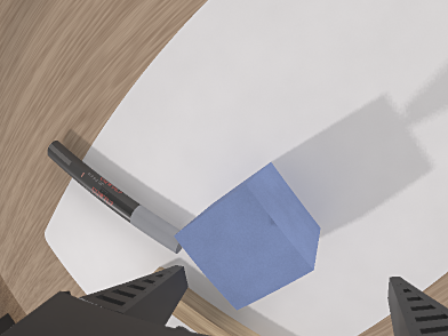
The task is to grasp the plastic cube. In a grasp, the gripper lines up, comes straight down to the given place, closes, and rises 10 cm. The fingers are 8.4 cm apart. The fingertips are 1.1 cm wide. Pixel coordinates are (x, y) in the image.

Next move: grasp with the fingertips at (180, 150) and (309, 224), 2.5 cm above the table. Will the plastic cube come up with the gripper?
No
